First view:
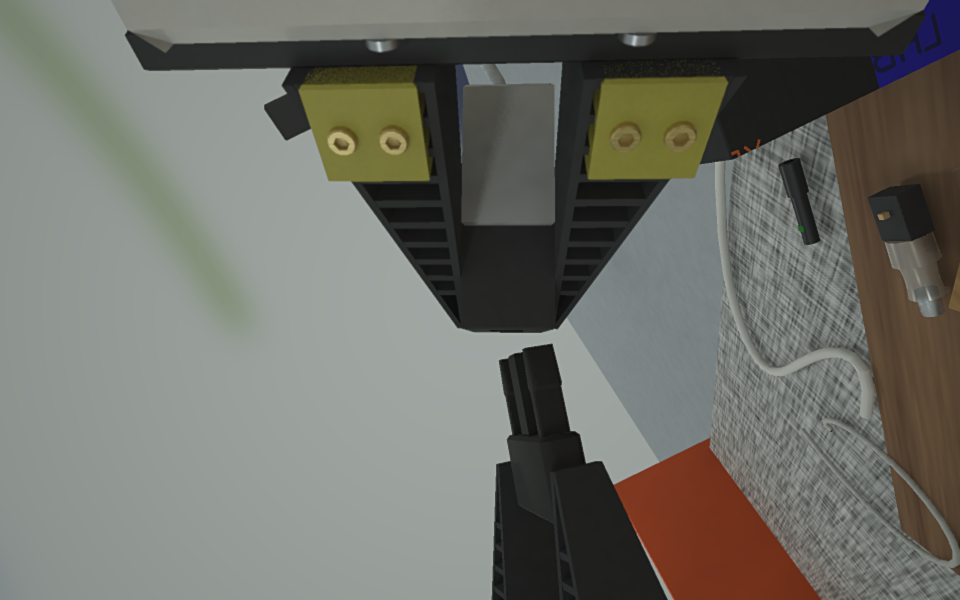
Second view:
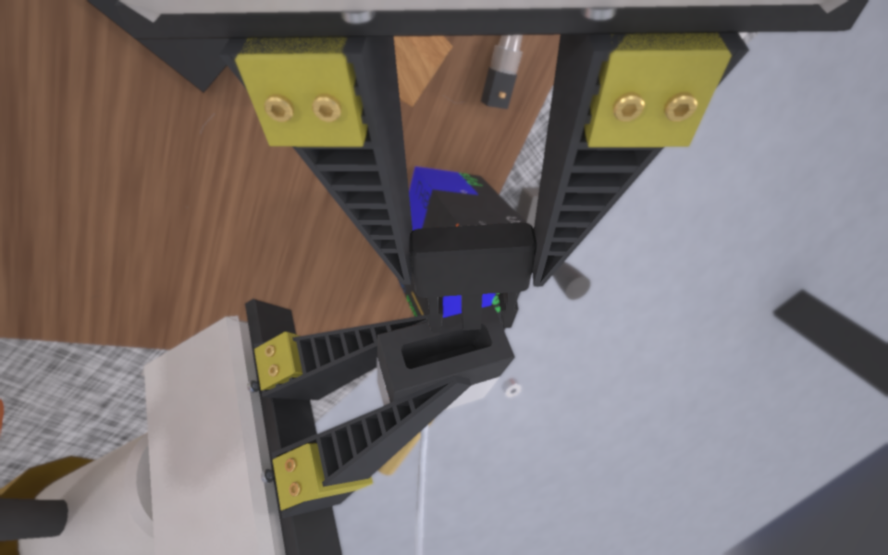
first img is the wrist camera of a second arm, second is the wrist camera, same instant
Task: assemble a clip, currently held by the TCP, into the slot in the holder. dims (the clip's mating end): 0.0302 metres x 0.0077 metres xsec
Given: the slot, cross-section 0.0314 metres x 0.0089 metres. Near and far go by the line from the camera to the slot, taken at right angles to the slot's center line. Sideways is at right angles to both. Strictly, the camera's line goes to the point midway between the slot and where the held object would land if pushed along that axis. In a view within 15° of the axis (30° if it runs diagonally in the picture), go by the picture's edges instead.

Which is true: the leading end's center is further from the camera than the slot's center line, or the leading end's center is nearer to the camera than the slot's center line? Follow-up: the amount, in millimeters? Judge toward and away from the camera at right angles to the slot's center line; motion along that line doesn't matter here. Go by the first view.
Further, 9.4 mm
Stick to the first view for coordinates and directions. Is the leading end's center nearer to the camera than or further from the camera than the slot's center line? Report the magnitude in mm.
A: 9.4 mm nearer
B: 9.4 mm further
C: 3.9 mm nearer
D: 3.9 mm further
B
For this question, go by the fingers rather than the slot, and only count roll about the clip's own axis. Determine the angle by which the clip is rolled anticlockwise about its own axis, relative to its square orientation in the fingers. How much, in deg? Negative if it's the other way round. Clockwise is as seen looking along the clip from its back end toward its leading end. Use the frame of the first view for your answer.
6
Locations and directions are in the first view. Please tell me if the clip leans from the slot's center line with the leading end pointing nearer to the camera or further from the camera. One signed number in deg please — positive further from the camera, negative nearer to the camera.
6
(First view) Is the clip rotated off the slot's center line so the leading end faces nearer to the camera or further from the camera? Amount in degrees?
Further, 6 degrees
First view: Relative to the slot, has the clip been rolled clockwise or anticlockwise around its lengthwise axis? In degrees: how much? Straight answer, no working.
Clockwise, 16 degrees
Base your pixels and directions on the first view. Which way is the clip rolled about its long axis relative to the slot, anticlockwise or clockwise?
Clockwise
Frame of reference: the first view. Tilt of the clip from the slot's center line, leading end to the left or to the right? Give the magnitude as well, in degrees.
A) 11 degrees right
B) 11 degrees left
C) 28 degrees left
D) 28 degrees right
B
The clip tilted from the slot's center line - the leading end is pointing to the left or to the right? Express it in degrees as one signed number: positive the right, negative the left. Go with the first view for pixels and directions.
-11
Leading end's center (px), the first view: [523, 352]
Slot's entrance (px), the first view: [507, 331]
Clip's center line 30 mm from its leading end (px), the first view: [544, 463]
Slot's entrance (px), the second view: [447, 345]
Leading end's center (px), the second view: [470, 320]
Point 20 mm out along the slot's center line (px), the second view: [456, 322]
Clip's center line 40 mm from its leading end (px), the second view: [472, 243]
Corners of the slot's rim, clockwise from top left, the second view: [399, 345], [484, 322], [493, 345], [406, 370]
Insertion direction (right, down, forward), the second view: [-0.13, 0.48, 0.87]
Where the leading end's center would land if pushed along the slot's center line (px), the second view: [468, 327]
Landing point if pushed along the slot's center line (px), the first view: [523, 332]
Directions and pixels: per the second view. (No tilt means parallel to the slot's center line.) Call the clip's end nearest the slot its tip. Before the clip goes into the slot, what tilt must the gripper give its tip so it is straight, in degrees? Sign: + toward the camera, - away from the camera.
-4°
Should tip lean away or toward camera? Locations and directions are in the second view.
away
